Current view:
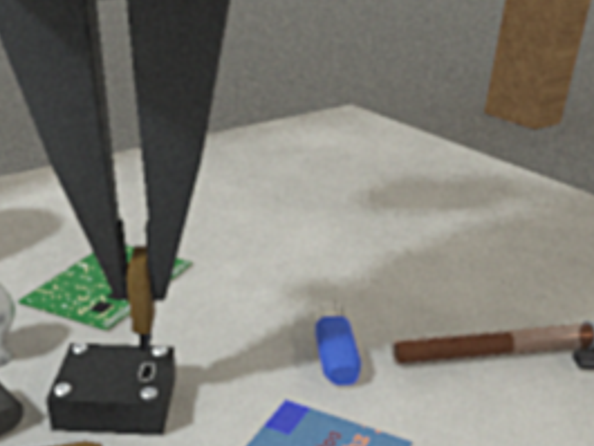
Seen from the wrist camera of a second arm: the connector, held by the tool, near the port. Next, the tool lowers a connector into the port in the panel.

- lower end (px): (145, 343)
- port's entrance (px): (147, 371)
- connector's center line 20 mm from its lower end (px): (142, 303)
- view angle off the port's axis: 55°
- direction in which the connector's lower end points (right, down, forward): [0.00, 0.74, 0.68]
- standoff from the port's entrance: 11.4 mm
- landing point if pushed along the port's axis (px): (147, 367)
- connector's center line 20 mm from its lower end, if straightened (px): (142, 299)
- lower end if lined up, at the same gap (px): (145, 348)
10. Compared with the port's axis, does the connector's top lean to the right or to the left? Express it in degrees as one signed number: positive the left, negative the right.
0
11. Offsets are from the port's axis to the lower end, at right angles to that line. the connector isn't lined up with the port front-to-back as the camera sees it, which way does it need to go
forward, toward the camera
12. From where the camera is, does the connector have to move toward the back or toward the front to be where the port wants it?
front
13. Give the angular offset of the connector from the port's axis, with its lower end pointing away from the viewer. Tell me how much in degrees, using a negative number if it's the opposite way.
8
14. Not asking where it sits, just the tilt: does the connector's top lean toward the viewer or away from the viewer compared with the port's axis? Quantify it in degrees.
8° toward
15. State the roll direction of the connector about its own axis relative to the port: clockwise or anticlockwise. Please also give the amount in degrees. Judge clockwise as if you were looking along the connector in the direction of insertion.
Hard to tell from this view: somewhere between 17° clockwise and 18° anticlockwise. A closer look or another angle would help.
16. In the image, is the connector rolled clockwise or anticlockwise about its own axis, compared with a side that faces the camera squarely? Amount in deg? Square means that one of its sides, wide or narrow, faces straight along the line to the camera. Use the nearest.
Hard to tell from this view: probably between 26° clockwise and 9° anticlockwise. A closer look or another angle would help.
